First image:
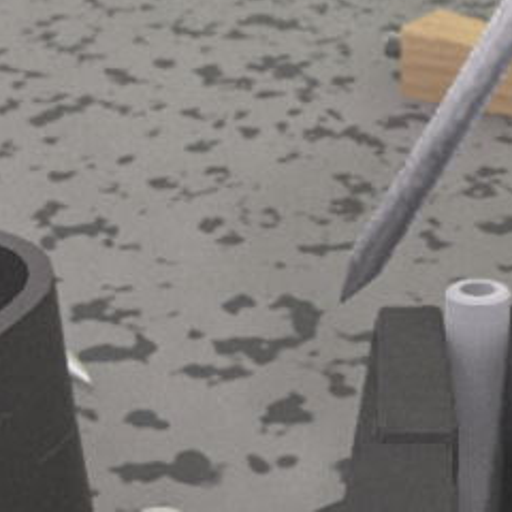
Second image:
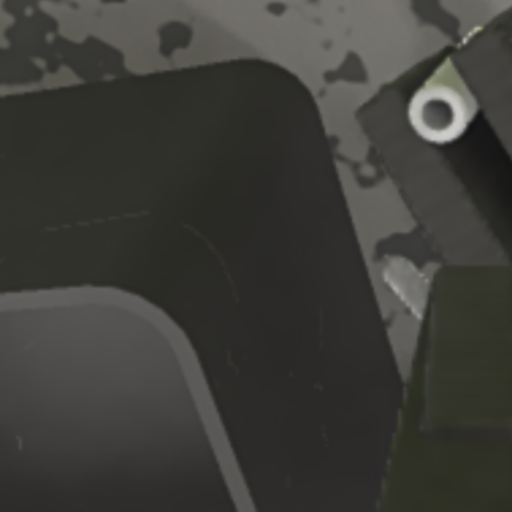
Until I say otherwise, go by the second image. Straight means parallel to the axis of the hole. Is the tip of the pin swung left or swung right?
It's swung left.
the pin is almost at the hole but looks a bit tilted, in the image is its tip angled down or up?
its tip is angled down.
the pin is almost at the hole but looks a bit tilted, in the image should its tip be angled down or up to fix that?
its tip should be angled up.
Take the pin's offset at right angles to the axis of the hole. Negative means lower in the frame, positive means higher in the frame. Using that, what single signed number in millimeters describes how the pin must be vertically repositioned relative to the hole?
+16.3 mm
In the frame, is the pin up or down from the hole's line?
It's down from the line in the frame.
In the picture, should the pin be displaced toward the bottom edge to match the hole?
No
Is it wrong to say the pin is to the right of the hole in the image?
Yes
